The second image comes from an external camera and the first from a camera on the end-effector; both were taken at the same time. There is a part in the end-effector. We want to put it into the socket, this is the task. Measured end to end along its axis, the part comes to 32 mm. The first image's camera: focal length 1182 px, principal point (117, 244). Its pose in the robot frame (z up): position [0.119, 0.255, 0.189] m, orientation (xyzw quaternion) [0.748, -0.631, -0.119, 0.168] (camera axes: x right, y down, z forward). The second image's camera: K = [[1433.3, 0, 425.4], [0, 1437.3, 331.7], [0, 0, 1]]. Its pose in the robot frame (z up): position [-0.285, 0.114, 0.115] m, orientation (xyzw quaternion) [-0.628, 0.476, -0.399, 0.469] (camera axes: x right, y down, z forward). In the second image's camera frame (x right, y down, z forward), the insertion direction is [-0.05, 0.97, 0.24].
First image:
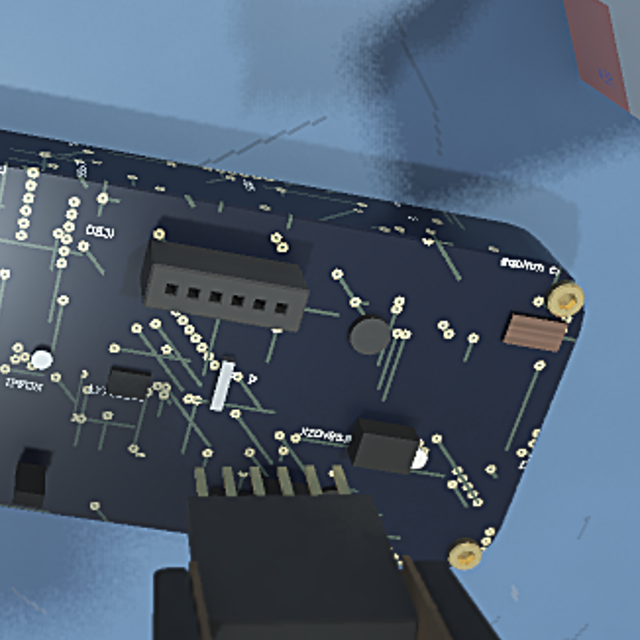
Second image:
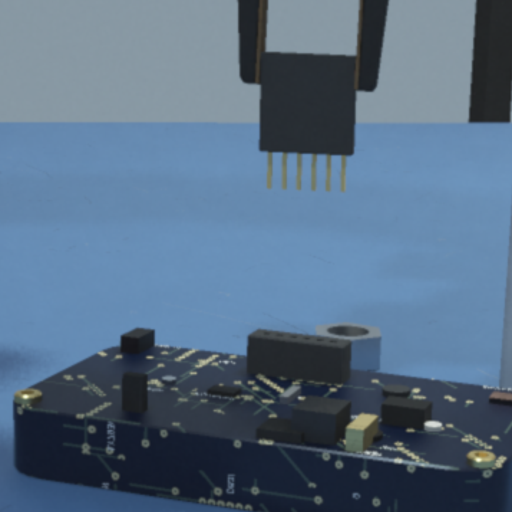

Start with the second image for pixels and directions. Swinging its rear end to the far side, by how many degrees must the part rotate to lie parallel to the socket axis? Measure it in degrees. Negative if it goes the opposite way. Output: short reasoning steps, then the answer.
If it were straight, the part would be seen about 81° from end-on
It's seen about 84° from end-on
Its rear end leans 84 - 81 = 3° to the far side, so its tip points to the near side
Final answer: -3
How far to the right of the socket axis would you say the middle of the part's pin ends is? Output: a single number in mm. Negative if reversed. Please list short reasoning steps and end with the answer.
Tip at (306, 190), socket at (299, 337)
Gap along the axis ≈ 37.4 mm
Pushed straight in, it lands at (300, 343)
Its miss has a component of 1.2 px right
Scale that way ≈ 4.09 px/mm
Offset = 1.2 / 4.09 = 0.3 mm
Final answer: 0.3
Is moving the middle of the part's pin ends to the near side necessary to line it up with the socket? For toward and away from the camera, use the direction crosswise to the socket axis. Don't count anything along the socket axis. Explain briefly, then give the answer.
The second image: tip at (306, 190), socket at (299, 337)
The first image: tip at (268, 470), socket at (226, 299)
Let g be the gap along the axis, d the offset away from the second image's camera, and s the offset to the right in the second image
s ≈ 0.3 mm
In the second image it looks 34.7 mm out along the axis: 0.97 g + 0.25 d = 34.7
In the first image it looks 22.2 mm out along the axis: 0.46 g - 0.88 d + 0.12 s = 22.2
Solving: g = 37.2 mm, d = -5.7 mm
Final answer: no
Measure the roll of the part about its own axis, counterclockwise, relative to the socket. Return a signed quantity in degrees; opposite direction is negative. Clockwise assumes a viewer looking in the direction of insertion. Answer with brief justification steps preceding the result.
Across its tip, its midline runs from (267, 188) to (344, 192)
Matched to the socket, that would run from (269, 187) to (343, 193)
So it's rolled about 12° counterclockwise
Final answer: 12
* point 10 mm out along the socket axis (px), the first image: (234, 329)
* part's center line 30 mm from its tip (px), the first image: (307, 628)
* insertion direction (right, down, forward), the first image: [-0.03, -0.40, 0.92]
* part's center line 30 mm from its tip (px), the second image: (309, 61)
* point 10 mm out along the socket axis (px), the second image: (301, 297)
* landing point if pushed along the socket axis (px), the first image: (232, 332)
